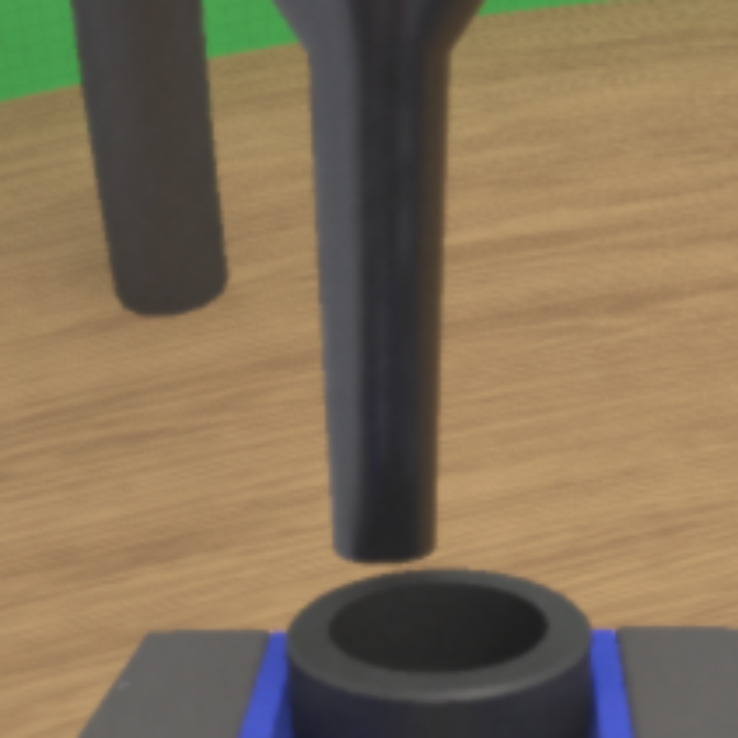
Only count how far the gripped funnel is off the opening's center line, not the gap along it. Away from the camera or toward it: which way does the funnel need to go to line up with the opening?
toward

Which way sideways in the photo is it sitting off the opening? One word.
left

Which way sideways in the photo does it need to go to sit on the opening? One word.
right
